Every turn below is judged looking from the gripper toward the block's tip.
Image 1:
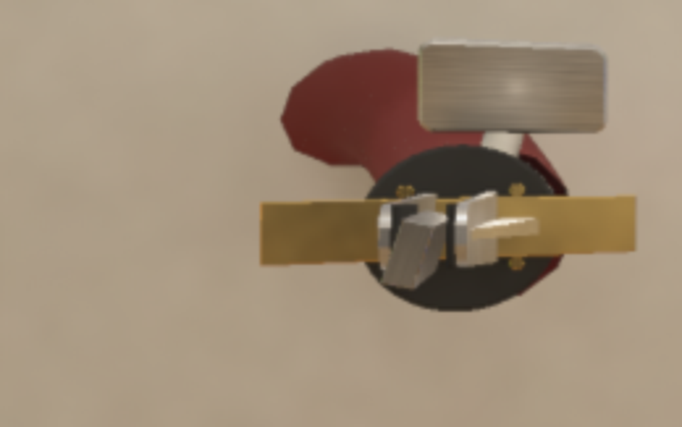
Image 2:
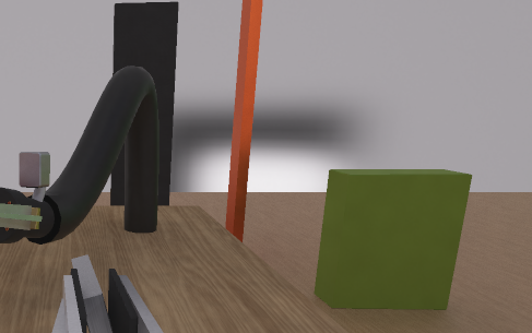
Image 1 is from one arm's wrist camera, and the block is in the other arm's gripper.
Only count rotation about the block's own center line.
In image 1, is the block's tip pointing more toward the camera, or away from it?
Toward
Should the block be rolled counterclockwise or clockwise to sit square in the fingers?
Clockwise
